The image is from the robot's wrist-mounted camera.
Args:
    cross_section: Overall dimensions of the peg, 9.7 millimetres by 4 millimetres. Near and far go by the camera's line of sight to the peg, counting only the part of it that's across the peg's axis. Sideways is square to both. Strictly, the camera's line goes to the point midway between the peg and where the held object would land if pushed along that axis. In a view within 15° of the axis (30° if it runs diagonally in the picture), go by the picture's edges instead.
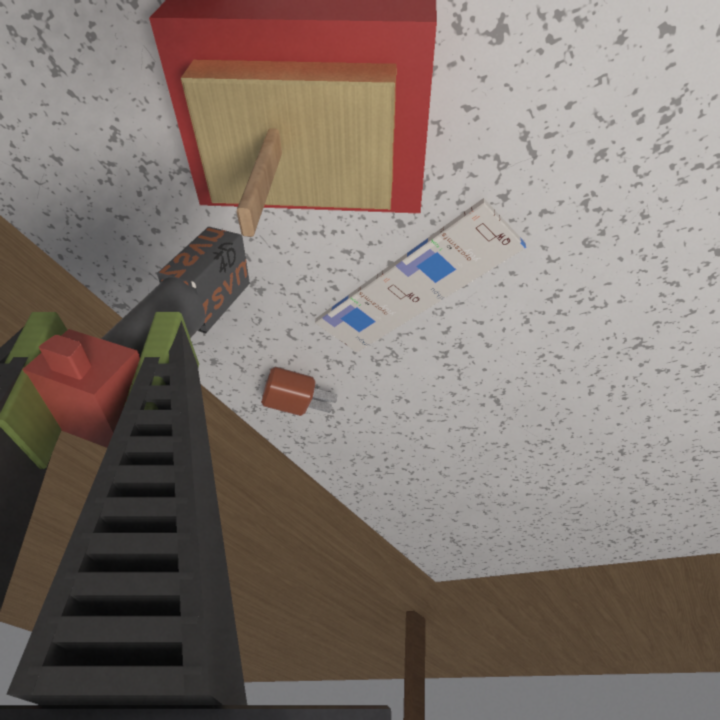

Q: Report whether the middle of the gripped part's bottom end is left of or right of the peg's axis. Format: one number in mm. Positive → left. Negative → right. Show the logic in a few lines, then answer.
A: Leading end at [229, 255], peg at [244, 224]
Gap along the axis ≈ 12.3 mm
Pushed straight on, it lands at [239, 228]
Its miss has a component of 3.3 px left
Scale that way ≈ 3.63 px/mm
Offset = 3.3 / 3.63 = 0.9 mm
So: 0.9
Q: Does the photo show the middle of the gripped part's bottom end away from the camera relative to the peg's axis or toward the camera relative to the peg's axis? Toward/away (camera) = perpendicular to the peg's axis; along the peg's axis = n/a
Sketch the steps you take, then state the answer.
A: Leading end at [229, 255], peg at [244, 224]
Gap along the axis ≈ 12.3 mm
Pushed straight on, it lands at [239, 228]
Its miss has a component of 5.4 px away from the camera
Scale that way ≈ 2.74 px/mm
Offset = 5.4 / 2.74 = 2.0 mm
So: Away
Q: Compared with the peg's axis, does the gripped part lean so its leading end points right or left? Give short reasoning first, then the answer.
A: Leading end at [229, 255]
50 mm back along its center line: [106, 381]
If it were straight, that would be at [174, 404]
The difference has a component of 72.3 px left
At about 4.99 px/mm, that's 72.3 / 4.99 = 14.5 mm
Its back end leans asin(14.5 / 50) = 17° that way, so its leading end points right
So: Right
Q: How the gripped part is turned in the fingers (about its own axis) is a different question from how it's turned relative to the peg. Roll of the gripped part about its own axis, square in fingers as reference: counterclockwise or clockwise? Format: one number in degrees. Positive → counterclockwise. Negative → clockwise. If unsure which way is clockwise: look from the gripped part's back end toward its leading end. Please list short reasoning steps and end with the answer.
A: Across its leading end, its midline runs from [212, 251] to [247, 260]
Square in the fingers, that would run from [212, 251] to [246, 259]
So it's rolled about 1° clockwise
So: -1
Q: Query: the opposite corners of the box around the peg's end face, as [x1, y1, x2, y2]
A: [239, 213, 249, 236]
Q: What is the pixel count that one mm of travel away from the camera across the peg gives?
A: 2.8
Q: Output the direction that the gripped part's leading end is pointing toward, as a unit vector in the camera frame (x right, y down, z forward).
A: [0.36, -0.66, 0.66]
